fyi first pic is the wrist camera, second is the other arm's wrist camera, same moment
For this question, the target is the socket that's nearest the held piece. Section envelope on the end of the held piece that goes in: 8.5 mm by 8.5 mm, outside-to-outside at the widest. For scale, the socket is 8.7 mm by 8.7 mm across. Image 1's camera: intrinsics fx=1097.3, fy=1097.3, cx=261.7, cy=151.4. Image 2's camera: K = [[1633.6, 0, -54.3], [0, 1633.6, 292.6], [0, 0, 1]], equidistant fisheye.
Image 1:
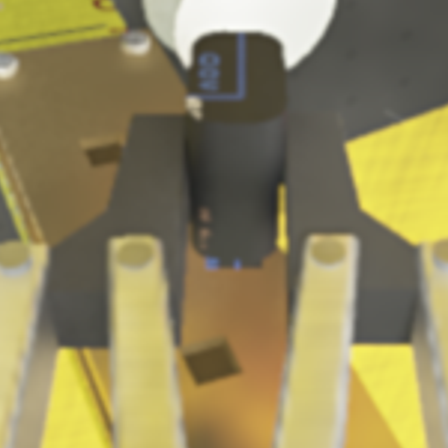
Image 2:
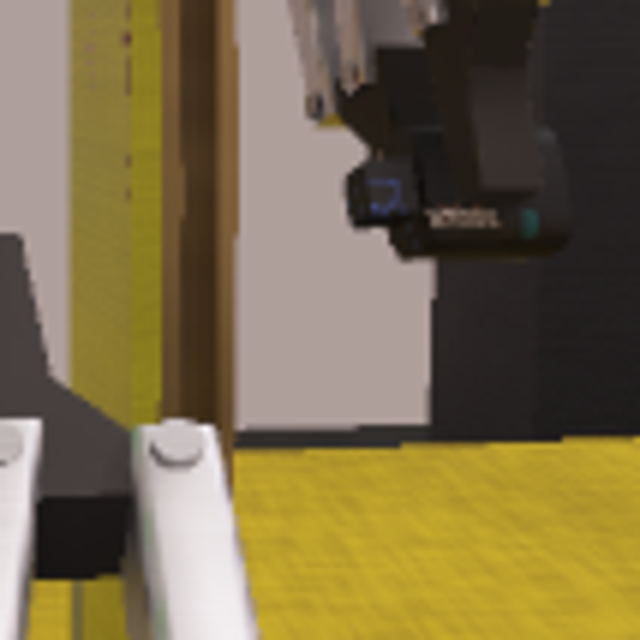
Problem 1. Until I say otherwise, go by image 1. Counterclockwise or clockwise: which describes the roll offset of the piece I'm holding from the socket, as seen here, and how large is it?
Clockwise, 24°.
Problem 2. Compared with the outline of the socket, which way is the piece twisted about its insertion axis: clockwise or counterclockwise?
It's twisted clockwise.
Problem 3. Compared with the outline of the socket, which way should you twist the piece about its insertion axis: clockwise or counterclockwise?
Twist it counterclockwise.
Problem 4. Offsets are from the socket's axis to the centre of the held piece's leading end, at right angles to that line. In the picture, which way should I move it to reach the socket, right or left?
left
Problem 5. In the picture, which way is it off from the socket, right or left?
right
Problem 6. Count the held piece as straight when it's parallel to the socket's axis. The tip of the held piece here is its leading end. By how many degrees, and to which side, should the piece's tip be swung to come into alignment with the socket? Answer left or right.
5 degrees, left
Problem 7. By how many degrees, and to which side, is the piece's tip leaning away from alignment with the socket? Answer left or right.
5 degrees, right
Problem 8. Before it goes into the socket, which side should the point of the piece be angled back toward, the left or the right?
It should be angled back toward the left.
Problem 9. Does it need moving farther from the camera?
No.
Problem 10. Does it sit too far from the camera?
Yes.
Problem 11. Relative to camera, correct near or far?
Near
